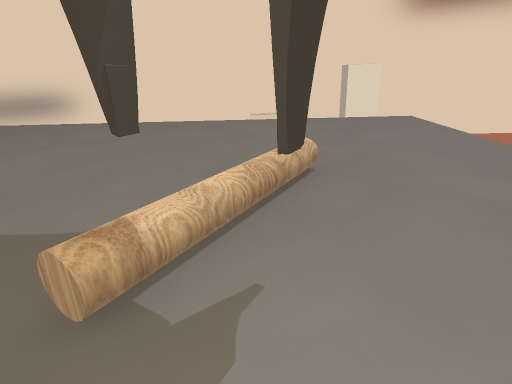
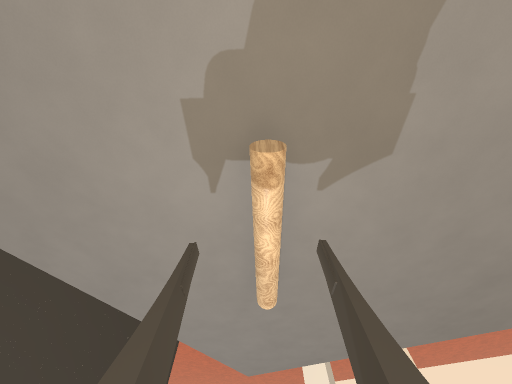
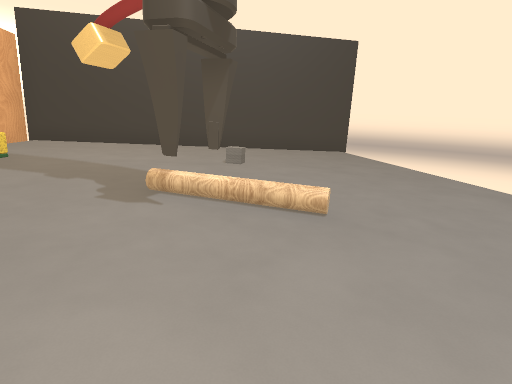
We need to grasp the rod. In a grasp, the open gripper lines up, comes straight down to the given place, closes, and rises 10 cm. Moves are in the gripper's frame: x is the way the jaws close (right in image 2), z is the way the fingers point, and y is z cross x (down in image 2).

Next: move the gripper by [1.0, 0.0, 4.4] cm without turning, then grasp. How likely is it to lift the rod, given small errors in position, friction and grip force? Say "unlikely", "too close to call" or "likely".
likely
